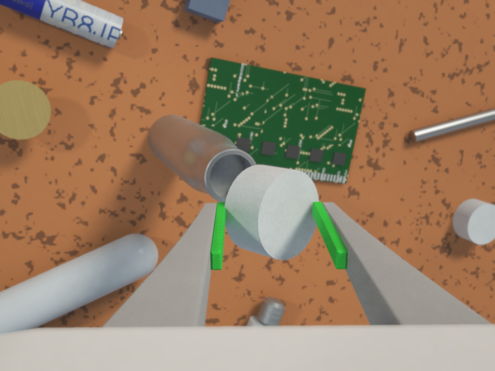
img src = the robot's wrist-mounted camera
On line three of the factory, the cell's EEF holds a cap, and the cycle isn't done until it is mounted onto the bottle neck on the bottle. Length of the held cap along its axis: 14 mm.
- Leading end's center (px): (255, 207)
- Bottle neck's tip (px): (232, 177)
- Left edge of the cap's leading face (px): (223, 215)
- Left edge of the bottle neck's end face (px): (204, 179)
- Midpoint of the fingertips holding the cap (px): (269, 208)
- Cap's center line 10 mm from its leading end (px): (280, 213)
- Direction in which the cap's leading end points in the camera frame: [-0.70, -0.13, 0.71]
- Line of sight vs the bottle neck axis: 21 degrees
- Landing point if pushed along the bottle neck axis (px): (230, 189)
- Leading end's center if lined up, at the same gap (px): (257, 193)

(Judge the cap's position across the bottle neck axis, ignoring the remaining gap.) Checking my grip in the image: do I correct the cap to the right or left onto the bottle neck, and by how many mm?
Right, 0.7 mm

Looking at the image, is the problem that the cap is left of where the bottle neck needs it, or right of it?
It's left of it.

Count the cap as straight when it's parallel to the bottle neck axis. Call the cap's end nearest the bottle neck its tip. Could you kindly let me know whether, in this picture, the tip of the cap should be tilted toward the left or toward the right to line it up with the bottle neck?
The tip should be tilted toward the right.

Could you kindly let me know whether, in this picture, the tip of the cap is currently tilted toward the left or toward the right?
The tip is tilted toward the left.

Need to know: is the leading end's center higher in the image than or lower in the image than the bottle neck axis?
Lower

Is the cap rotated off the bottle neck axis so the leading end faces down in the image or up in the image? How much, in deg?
1 degree down
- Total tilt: 25 degrees
